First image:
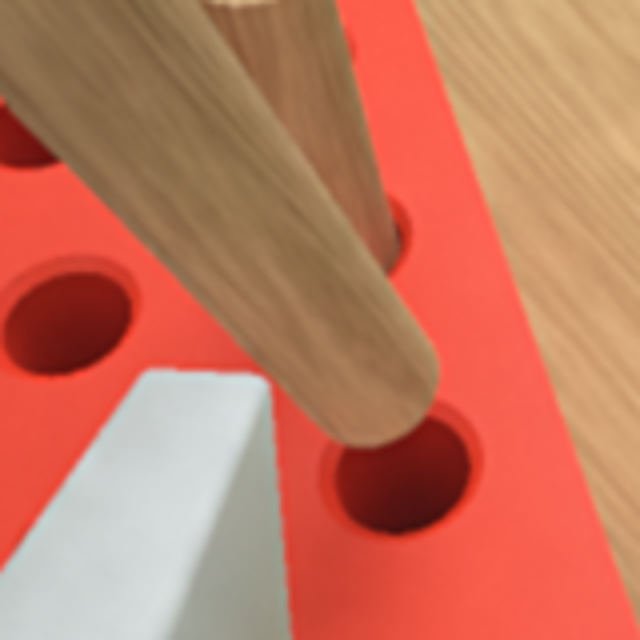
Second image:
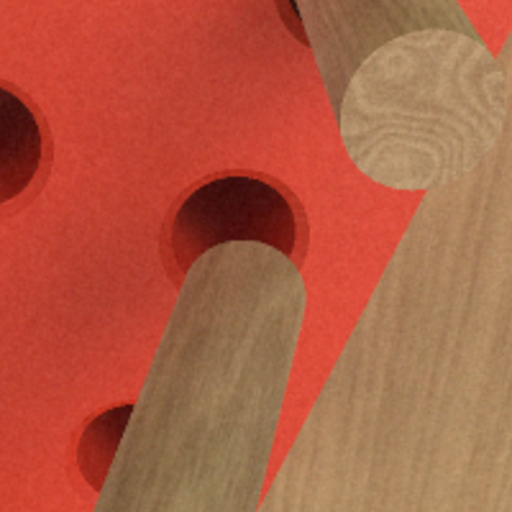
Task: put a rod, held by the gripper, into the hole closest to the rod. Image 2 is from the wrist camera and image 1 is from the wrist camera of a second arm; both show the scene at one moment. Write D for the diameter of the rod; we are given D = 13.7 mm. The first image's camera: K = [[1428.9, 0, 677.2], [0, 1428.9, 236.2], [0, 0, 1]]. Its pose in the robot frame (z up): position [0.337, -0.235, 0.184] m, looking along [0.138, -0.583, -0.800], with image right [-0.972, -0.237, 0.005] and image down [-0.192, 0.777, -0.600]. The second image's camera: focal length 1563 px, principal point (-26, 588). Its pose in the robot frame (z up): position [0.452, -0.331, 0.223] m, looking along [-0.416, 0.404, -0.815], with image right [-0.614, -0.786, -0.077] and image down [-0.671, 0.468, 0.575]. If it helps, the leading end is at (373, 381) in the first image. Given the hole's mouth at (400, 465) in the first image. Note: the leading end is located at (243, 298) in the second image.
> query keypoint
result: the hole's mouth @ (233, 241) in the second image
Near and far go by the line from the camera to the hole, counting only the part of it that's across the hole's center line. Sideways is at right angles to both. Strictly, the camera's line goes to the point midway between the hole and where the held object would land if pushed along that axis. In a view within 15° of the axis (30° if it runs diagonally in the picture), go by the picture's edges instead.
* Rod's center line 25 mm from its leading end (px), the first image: (277, 264)
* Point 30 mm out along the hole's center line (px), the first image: (351, 312)
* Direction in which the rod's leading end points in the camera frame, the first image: [0.14, 0.48, 0.86]
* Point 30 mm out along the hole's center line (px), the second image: (250, 354)
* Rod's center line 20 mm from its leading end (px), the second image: (217, 382)
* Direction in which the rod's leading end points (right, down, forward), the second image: [0.27, -0.57, 0.78]
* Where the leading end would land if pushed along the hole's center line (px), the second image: (234, 237)
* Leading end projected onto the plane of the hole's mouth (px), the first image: (399, 463)
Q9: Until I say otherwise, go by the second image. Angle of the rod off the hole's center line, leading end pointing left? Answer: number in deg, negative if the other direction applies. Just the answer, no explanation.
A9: -11
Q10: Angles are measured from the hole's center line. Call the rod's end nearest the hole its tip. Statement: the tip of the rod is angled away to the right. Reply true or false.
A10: true
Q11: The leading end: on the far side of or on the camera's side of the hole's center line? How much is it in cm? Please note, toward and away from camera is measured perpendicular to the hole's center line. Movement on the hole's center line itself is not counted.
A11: 0.0 cm
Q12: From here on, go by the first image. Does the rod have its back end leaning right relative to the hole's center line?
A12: No
